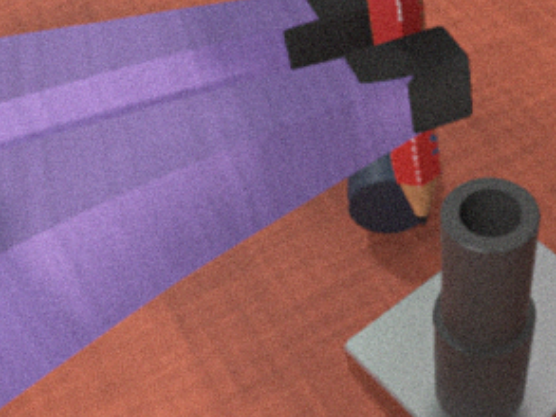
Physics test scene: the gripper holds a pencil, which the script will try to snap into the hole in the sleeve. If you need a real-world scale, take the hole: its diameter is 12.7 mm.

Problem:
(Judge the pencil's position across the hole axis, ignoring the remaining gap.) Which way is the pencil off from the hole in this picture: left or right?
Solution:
left
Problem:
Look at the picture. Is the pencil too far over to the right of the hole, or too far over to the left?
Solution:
left
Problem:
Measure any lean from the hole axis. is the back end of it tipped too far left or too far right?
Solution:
left
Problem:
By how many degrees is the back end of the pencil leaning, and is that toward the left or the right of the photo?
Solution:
4°, toward the left.
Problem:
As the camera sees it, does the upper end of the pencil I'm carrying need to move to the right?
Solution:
Yes
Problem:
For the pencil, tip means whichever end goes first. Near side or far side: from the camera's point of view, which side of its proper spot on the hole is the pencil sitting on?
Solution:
Near side
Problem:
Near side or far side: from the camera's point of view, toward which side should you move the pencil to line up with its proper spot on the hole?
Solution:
Far side
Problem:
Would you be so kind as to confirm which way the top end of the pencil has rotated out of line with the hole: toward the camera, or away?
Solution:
Away
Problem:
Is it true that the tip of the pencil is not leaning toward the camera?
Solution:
No
